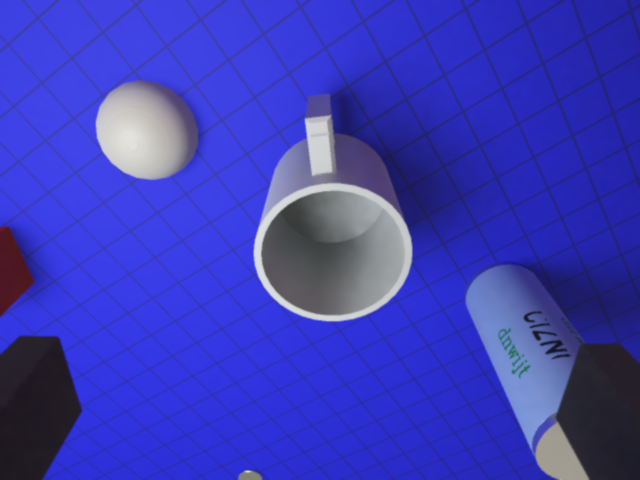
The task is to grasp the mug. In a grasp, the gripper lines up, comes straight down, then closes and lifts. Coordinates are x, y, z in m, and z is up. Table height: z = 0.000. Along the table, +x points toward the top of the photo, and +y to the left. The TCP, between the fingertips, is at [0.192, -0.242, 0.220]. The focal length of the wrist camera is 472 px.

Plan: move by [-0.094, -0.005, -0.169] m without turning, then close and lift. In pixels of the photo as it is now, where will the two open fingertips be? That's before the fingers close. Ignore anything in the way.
[247, 292] and [412, 294]

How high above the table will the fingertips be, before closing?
0.051 m

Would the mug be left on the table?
Yes.
